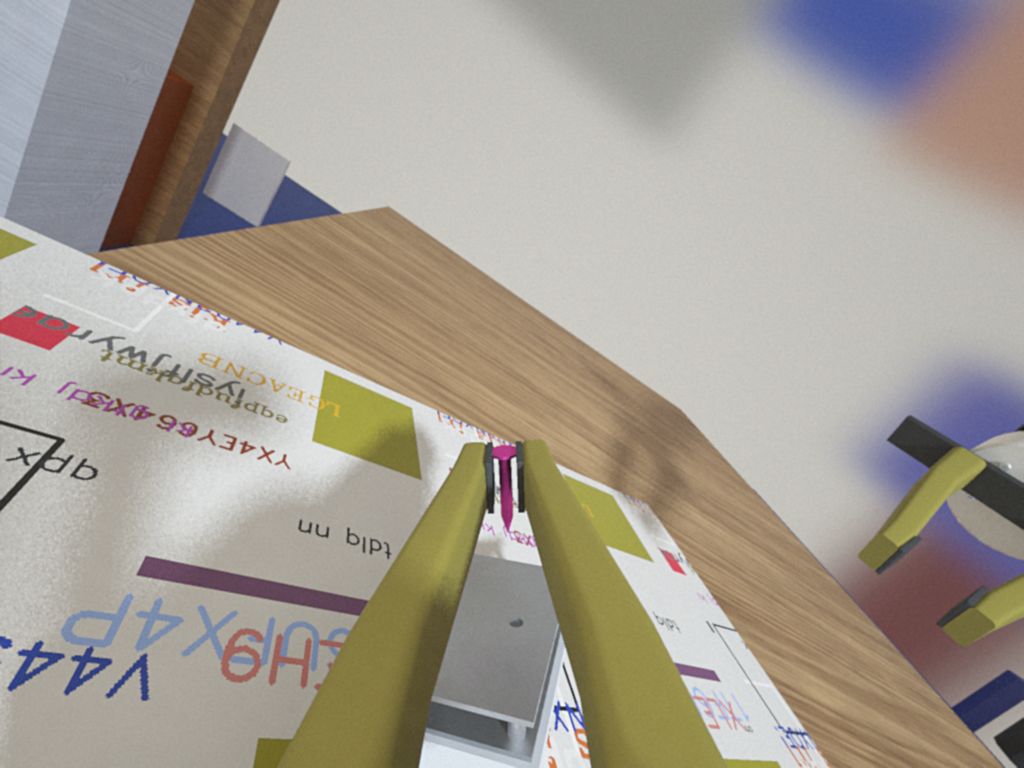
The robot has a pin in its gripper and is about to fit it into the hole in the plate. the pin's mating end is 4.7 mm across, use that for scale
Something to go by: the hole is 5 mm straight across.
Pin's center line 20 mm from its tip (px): (505, 482)
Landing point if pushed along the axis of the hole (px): (505, 595)
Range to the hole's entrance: 17.9 cm
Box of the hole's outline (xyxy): [508, 617, 523, 627]
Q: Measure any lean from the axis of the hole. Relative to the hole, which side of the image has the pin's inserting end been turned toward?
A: Right
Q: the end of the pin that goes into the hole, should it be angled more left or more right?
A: left
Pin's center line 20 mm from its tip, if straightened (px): (510, 480)
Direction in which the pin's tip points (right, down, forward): [0.04, 0.96, 0.28]
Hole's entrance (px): (516, 622)
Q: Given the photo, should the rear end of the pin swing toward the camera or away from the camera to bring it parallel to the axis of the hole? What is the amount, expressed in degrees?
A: 6.1° away
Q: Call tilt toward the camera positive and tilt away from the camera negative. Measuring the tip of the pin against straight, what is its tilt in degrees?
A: -6.1°
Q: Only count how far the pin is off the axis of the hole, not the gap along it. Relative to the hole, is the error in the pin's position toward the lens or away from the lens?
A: Away from the lens
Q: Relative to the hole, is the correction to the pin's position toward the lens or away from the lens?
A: Toward the lens
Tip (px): (508, 532)
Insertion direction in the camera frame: [-0.04, 0.98, 0.18]
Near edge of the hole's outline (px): (515, 627)
